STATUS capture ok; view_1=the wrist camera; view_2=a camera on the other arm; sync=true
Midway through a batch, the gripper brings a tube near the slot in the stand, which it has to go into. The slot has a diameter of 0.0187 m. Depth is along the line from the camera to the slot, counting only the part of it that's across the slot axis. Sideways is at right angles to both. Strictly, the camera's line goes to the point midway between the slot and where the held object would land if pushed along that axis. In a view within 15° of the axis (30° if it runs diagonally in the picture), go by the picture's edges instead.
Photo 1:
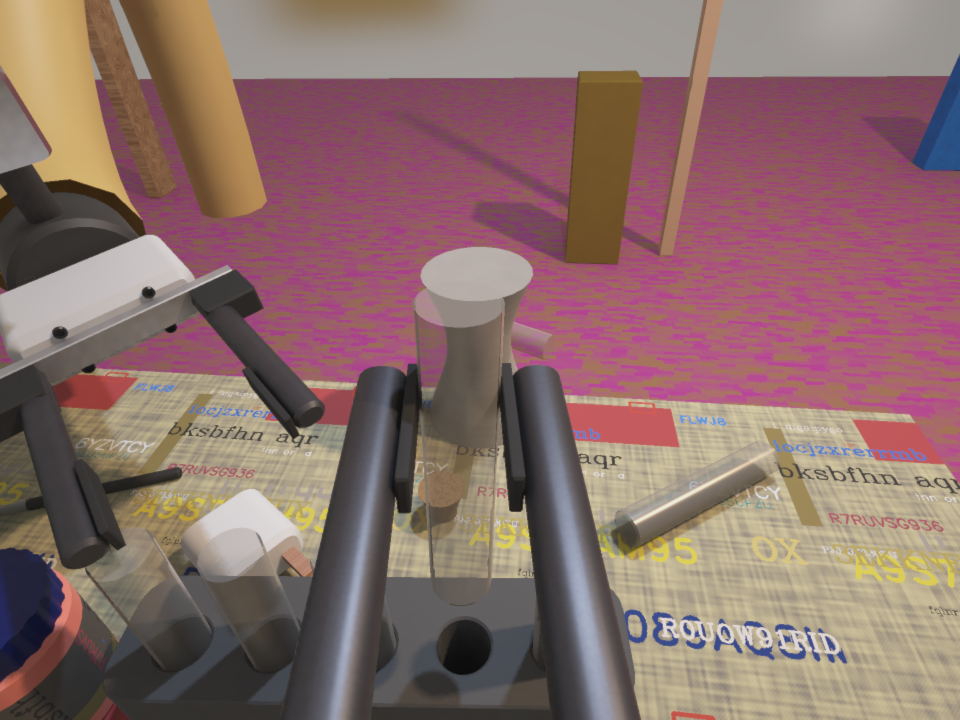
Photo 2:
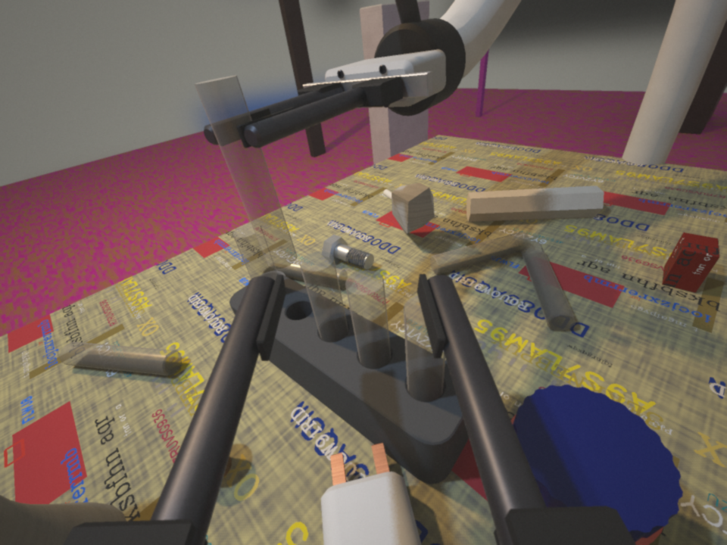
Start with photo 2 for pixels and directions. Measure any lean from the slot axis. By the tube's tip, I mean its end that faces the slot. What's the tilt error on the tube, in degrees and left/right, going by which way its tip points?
2.1° right
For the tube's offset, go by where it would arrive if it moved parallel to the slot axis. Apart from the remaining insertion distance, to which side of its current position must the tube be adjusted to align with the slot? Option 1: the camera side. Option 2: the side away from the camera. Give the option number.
1
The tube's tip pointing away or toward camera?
toward
